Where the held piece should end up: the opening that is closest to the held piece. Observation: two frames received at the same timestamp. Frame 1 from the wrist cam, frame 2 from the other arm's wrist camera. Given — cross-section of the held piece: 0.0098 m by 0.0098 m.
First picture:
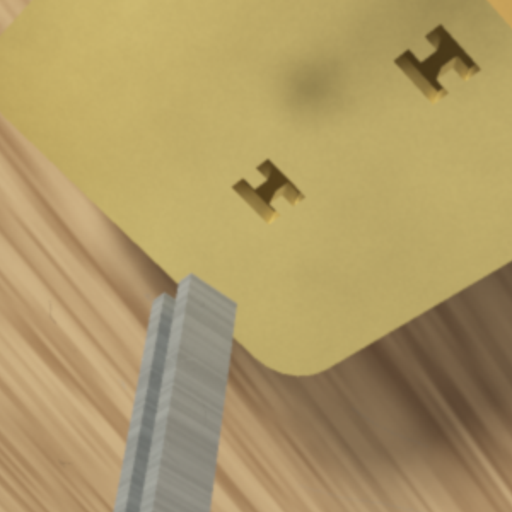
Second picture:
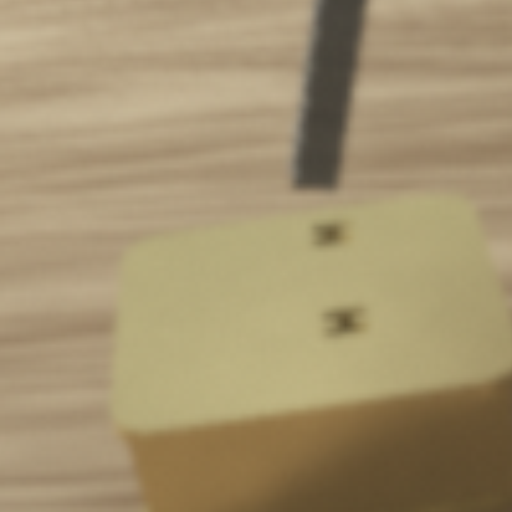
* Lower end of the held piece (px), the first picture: [194, 302]
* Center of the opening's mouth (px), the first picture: [268, 192]
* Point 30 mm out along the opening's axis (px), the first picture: [220, 285]
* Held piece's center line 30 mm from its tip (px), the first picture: [171, 451]
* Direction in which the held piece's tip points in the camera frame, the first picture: [0.14, -0.77, 0.62]
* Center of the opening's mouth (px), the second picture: [345, 321]
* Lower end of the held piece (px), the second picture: [313, 179]
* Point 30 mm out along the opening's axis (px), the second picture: [329, 208]
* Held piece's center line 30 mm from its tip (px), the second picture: [332, 52]
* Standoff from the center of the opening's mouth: 37.8 mm
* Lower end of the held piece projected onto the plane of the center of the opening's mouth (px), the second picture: [334, 323]
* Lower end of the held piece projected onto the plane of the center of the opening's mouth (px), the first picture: [257, 182]
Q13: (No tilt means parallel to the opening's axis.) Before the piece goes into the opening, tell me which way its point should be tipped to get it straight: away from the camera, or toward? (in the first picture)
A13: Away
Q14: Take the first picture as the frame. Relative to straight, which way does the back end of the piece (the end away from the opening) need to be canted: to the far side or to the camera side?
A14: Camera side
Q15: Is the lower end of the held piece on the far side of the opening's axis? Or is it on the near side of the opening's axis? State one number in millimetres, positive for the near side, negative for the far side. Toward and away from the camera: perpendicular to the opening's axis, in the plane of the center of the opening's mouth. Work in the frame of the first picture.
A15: +0.9
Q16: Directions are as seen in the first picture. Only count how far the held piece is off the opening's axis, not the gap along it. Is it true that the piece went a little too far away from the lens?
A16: No
